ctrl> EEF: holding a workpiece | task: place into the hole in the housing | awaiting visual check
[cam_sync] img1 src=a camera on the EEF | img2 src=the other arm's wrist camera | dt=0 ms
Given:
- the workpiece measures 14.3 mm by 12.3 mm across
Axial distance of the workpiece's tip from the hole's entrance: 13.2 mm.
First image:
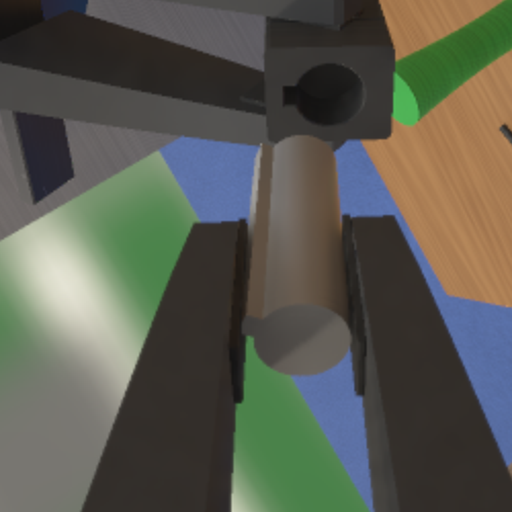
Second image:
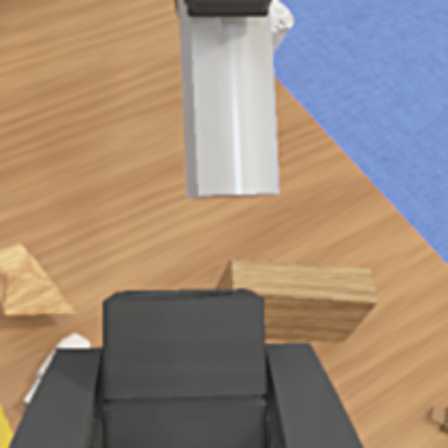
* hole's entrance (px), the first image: (329, 95)
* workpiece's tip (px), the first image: (301, 165)
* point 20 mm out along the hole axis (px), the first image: (336, 153)
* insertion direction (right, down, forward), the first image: [-0.07, -0.47, 0.88]
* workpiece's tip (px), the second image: (232, 196)
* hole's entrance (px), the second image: (183, 294)
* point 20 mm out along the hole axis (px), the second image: (181, 150)
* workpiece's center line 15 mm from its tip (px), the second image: (227, 83)
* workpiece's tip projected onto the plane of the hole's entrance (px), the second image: (234, 296)
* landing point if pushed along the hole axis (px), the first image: (300, 126)
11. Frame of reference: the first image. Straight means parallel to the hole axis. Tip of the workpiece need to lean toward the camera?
Yes
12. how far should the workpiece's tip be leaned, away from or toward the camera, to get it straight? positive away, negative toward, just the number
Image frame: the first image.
-2°
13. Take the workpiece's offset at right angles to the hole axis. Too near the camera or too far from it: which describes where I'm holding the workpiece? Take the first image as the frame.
Too far from it.
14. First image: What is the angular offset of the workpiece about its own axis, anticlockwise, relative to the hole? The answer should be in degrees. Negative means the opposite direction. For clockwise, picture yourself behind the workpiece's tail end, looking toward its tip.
-23
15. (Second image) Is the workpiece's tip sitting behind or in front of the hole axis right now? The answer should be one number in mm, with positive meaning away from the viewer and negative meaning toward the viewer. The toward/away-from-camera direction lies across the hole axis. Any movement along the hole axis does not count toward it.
-6
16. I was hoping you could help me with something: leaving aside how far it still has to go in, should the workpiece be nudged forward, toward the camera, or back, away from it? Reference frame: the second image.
back
